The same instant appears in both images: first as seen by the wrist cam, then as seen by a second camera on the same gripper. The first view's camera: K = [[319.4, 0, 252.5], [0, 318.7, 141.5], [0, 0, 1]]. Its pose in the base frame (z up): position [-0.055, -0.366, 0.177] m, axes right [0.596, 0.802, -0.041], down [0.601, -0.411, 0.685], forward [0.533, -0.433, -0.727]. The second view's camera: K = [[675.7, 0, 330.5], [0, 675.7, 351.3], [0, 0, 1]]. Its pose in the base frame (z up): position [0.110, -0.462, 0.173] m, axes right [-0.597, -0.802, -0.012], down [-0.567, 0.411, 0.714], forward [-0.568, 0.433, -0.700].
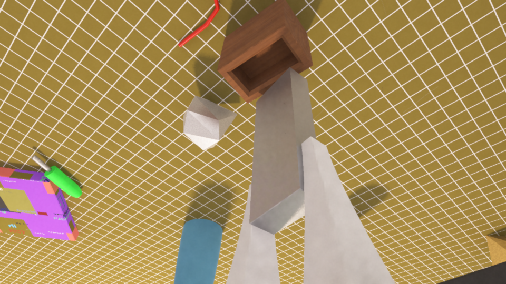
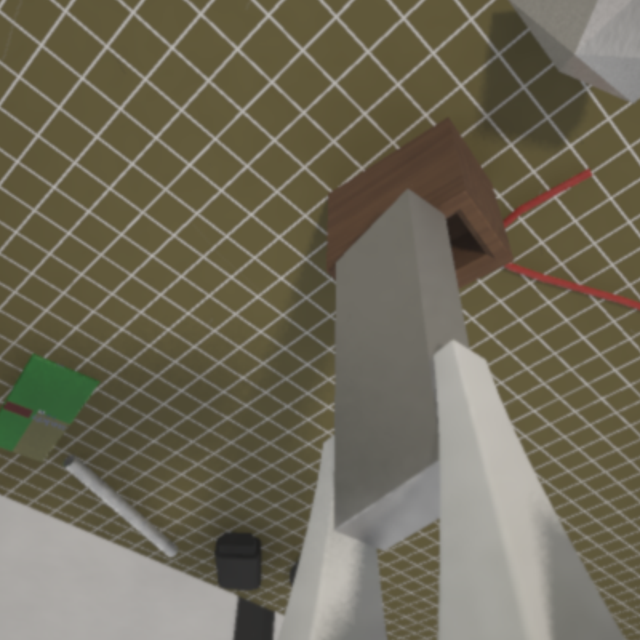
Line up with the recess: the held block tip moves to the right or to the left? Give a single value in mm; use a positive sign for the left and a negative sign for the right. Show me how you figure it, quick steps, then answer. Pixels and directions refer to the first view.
Tip at [280, 90], recess at [264, 68]
Gap along the axis ≈ 3.2 mm
Pushed straight in, it lands at [280, 87]
Its miss has a component of 16.1 px to the right
Scale that way ≈ 1.98 px/mm
Offset = 16.1 / 1.98 = 8.1 mm
Answer: 8.1
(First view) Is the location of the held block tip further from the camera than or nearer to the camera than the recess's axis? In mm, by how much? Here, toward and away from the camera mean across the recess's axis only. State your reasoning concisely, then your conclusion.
The first view: tip at [280, 90], recess at [264, 68]
The second view: tip at [388, 238], recess at [419, 266]
Let g be the gap along the axis, d the offset away from the first view's camera, and s the offset to the right in the first view
s ≈ 8.1 mm
In the first view it looks 11.1 mm out along the axis: 0.5 g + 0.86 d - 0.04 s = 11.1
In the second view it looks -7.7 mm out along the axis: 0.63 g - 0.77 d - 0.11 s = -7.7
Solving: g = 3.2 mm, d = 11.4 mm
Answer: Further, 11.4 mm
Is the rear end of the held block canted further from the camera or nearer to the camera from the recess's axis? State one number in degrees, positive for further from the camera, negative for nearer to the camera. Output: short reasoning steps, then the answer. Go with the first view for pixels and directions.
If it were straight, the held block would be seen about 34° from end-on
It's seen about 34° from end-on
Its rear end leans 34 - 34 = 0°
Answer: 0
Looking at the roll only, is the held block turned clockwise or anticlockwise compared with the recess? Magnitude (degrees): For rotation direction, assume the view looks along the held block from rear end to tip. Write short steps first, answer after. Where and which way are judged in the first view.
Across its tip, its midline runs from [272, 84] to [289, 96]
Matched to the recess, that would run from [274, 83] to [286, 98]
So it's rolled about 16° anticlockwise
Answer: Anticlockwise, 16 deg
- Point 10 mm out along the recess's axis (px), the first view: [264, 79]
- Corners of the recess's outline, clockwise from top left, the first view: [230, 72], [281, 39], [299, 63], [249, 93]
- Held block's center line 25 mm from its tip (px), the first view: [282, 122]
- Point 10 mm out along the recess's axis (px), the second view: [422, 292]
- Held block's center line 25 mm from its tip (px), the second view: [394, 308]
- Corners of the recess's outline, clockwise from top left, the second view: [353, 275], [457, 216], [487, 258], [386, 311]
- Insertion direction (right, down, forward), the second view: [0.01, -0.71, 0.70]
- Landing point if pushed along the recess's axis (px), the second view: [388, 230]
